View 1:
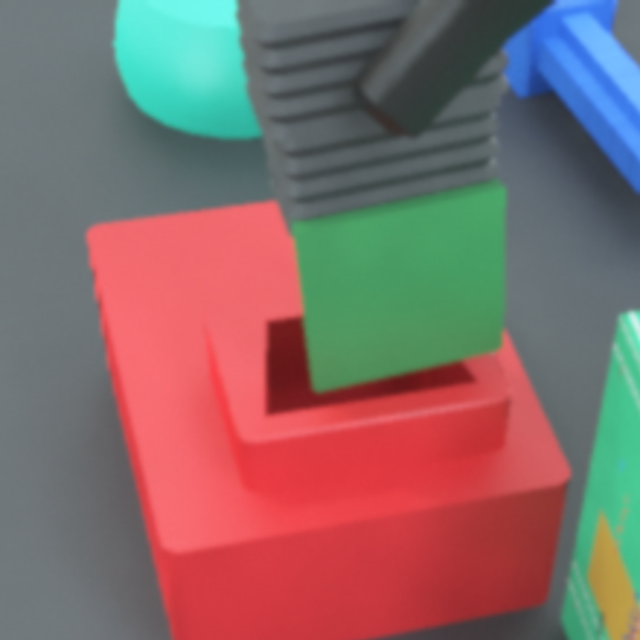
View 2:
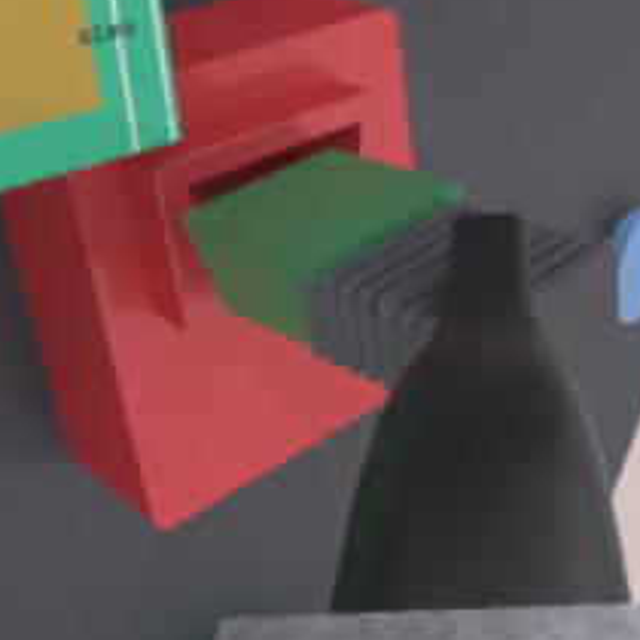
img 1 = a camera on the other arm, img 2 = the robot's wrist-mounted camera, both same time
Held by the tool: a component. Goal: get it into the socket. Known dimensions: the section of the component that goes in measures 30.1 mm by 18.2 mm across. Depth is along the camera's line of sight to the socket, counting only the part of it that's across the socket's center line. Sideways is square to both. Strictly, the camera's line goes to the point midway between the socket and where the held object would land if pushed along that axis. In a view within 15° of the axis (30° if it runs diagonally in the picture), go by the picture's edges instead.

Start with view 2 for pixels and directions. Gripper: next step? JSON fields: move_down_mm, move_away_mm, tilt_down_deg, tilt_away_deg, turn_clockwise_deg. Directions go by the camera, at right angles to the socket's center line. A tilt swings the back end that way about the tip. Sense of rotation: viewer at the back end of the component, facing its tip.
{"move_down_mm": -4.5, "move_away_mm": 4.3, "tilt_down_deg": 4, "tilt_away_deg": -3, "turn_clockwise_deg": 0}
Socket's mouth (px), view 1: (355, 353)
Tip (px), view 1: (393, 334)
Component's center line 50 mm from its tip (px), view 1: (373, 36)
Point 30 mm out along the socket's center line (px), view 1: (357, 187)
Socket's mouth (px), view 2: (288, 210)
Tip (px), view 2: (265, 230)
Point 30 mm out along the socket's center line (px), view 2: (408, 263)
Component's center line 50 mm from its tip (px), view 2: (504, 316)
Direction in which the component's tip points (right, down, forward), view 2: [-0.80, -0.23, 0.55]
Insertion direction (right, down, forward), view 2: [-0.75, -0.27, 0.60]
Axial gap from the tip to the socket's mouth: 2 mm
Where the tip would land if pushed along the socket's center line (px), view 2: (257, 226)
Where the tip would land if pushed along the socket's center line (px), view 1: (393, 345)
